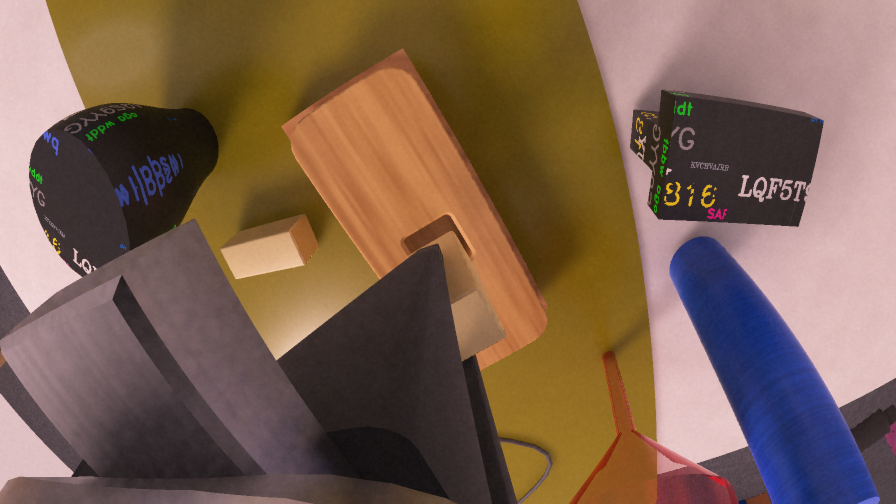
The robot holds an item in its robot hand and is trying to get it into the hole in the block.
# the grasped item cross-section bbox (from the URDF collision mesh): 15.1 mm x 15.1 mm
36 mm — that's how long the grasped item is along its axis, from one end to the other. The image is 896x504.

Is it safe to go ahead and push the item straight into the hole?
Yes. It's lined up and straight, so push it straight in.
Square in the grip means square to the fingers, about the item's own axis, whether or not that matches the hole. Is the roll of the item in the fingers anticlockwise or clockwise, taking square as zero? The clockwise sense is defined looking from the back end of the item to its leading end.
anticlockwise
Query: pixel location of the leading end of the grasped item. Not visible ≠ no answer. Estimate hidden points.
[442, 263]
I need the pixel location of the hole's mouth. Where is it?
[438, 248]
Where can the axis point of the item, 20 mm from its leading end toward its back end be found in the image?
[451, 295]
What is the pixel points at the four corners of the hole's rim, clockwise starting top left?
[402, 241], [448, 213], [474, 256], [429, 282]
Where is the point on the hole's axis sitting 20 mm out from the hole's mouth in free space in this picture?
[447, 276]
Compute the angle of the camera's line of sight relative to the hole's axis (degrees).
22
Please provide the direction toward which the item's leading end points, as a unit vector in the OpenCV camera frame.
[-0.12, -0.38, 0.92]
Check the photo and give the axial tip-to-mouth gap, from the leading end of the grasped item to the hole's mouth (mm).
11
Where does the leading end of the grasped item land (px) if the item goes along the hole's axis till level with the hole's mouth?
[438, 249]
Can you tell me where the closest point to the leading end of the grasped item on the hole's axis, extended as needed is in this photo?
[443, 262]
